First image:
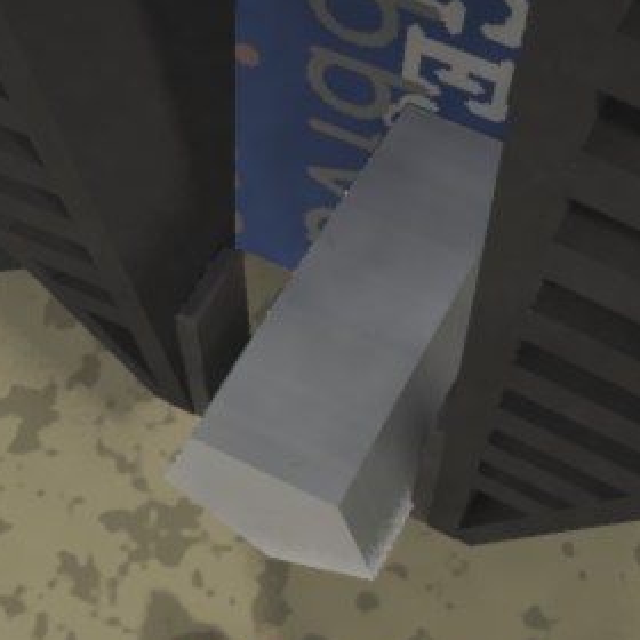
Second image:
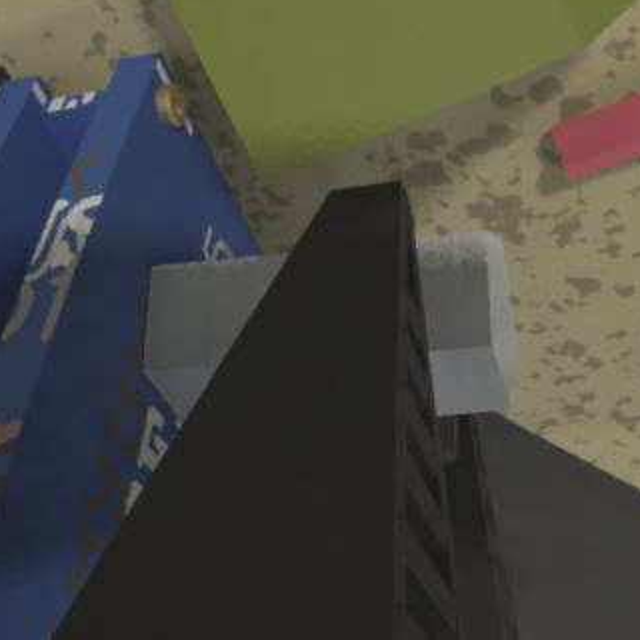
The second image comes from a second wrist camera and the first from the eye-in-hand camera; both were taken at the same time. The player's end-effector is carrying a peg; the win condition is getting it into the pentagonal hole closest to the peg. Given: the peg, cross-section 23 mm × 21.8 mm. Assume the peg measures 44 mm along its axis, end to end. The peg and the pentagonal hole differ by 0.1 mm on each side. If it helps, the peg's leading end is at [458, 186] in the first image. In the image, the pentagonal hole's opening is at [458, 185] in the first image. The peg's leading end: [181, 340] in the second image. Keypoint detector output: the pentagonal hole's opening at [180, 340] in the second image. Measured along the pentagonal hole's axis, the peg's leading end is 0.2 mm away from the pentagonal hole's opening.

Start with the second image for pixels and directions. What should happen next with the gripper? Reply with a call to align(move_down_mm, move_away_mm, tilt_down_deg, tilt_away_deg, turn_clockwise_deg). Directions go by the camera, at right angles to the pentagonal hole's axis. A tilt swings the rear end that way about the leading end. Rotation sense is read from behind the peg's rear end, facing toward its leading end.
align(0.0, 0.0, 0, 0, 0)
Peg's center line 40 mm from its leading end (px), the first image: [285, 479]
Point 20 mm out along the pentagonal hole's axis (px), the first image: [379, 318]
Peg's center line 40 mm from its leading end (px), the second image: [471, 316]
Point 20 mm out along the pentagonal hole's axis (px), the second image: [317, 331]
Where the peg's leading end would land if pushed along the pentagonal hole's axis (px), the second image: [180, 340]
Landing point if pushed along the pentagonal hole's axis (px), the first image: [458, 185]
